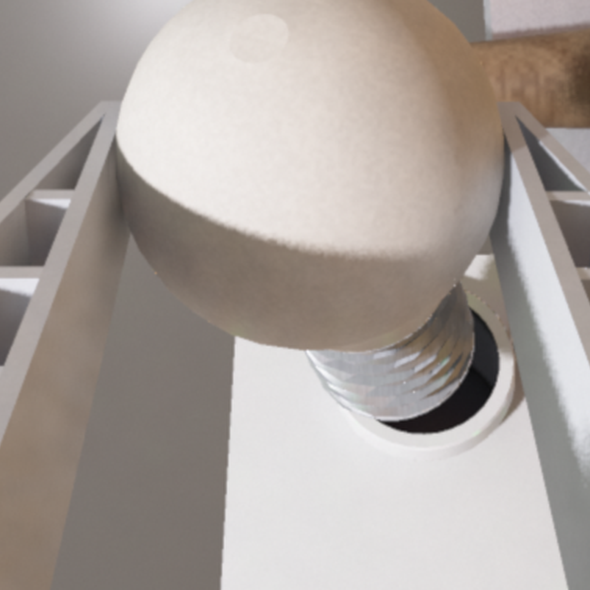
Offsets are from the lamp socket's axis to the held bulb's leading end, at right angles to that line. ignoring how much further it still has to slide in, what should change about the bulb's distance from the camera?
make it farther
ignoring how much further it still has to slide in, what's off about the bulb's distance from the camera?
it's too close
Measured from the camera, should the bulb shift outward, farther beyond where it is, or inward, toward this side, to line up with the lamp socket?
Outward
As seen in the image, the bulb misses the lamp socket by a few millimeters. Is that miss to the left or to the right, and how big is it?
To the left, 4.2 mm
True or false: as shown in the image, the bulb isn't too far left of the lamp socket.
False
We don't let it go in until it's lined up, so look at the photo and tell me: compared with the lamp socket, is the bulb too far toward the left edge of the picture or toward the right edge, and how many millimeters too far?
Toward the left edge, 4.2 mm
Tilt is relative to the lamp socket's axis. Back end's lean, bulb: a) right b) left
b
